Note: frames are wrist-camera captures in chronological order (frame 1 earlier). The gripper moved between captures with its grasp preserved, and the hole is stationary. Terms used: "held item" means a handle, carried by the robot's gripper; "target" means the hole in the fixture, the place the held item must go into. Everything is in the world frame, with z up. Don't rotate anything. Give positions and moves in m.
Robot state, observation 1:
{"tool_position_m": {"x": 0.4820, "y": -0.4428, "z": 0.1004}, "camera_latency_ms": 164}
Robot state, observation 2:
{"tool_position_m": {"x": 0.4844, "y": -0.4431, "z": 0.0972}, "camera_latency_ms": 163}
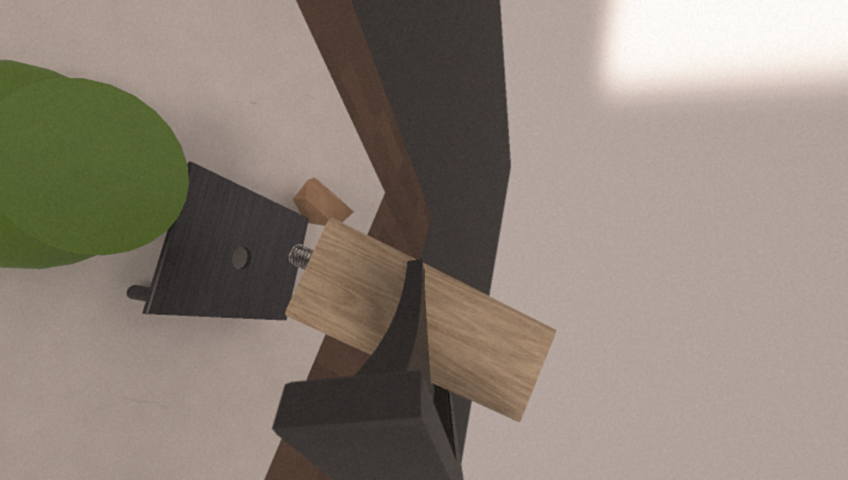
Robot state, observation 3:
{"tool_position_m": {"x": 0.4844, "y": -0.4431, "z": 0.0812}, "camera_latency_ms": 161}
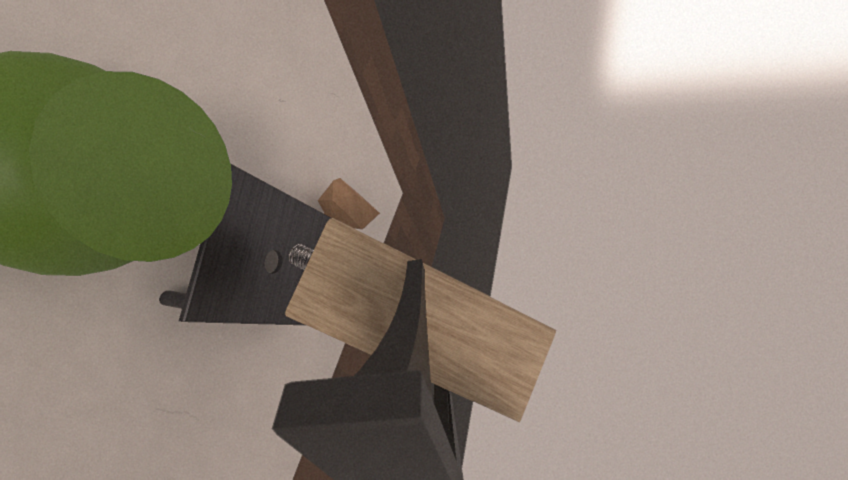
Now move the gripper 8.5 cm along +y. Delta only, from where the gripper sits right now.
{"x": 0.0000, "y": 0.0850, "z": 0.0000}
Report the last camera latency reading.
161 ms
